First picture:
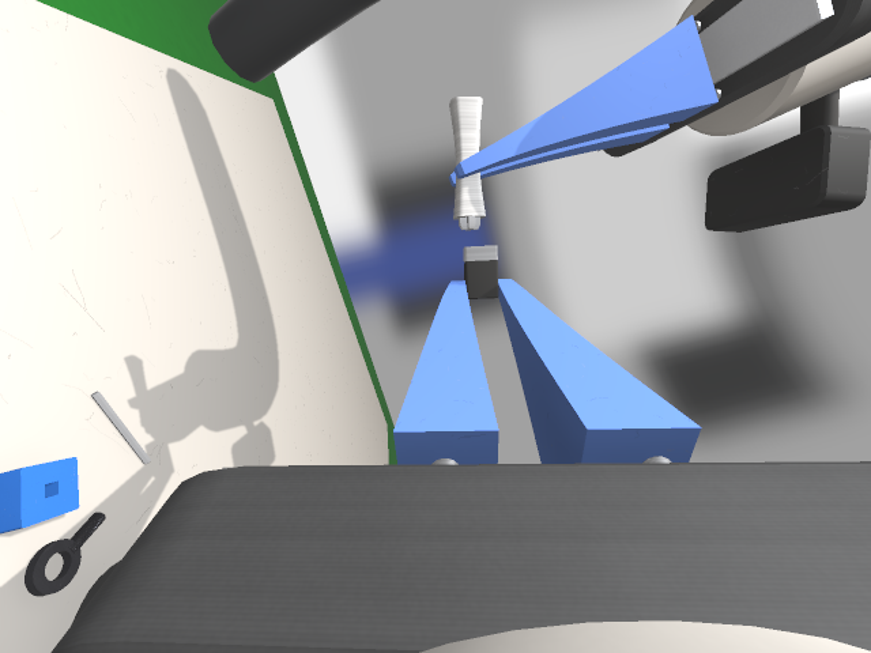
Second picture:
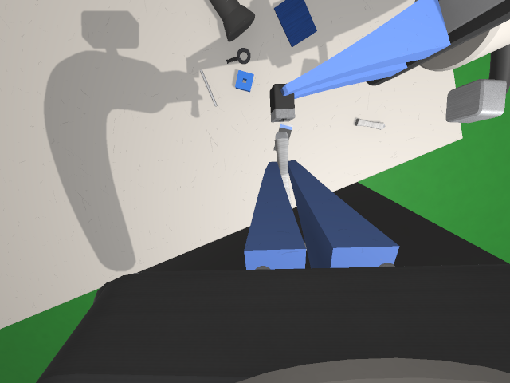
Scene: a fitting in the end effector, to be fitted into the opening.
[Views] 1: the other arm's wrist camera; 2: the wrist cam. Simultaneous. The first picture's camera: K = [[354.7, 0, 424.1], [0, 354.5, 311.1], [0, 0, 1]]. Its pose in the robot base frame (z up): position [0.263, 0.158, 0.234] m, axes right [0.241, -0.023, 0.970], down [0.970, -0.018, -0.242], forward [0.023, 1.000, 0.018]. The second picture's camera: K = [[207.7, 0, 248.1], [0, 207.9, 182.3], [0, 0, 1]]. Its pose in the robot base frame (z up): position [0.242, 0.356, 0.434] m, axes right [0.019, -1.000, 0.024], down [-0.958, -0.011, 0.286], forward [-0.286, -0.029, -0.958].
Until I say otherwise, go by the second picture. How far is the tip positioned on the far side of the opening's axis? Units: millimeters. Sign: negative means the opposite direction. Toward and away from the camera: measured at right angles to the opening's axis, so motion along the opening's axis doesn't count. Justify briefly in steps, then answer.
The second picture: tip at (281, 132), opening at (282, 120)
The first picture: tip at (469, 229), opening at (479, 247)
Let g be the gap along the axis, d the offset away from the second picture's camera, and s the offset to the right in the second picture
s ≈ -1.5 mm
In the second picture it looks 9.2 mm out along the axis: 0.98 g + 0.18 d = 9.2
In the first picture it looks -4.4 mm across the axis (right is positive): -0.93 d + 0.37 s = -4.4
Solving: g = 8.6 mm, d = 4.1 mm
Final answer: 4.1
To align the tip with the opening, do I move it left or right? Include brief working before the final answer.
Tip at (281, 132), opening at (282, 120)
Gap along the axis ≈ 8.6 mm
Pushed straight in, it lands at (280, 121)
Its miss has a component of 1.9 px left
Scale that way ≈ 1.32 px/mm
Offset = 1.9 / 1.32 = 1.4 mm
Final answer: Right
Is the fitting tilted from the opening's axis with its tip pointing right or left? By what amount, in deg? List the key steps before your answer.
Tip at (281, 132)
30 mm back along its center line: (283, 170)
If it were straight, that would be at (283, 170)
The difference has a component of 0.0 px left
At about 1.27 px/mm, that's 0.0 / 1.27 = 0.0 mm
Its tail end leans asin(0.0 / 30) = 0° that way
Final answer: 0 degrees
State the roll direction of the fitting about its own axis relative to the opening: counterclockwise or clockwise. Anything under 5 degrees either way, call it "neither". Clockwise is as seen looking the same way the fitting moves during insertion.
Counterclockwise
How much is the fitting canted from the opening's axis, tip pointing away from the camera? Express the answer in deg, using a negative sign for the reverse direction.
0
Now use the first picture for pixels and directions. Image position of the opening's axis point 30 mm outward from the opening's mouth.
(477, 182)
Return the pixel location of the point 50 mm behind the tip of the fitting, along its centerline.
(466, 119)
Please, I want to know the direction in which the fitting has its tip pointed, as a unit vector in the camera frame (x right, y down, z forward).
[0.04, 0.99, 0.09]
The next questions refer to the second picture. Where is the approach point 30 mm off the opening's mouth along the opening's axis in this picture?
(284, 159)
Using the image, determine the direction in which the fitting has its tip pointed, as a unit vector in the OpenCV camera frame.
[-0.06, -0.99, -0.09]
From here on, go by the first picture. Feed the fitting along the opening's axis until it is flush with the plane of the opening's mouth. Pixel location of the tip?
(470, 247)
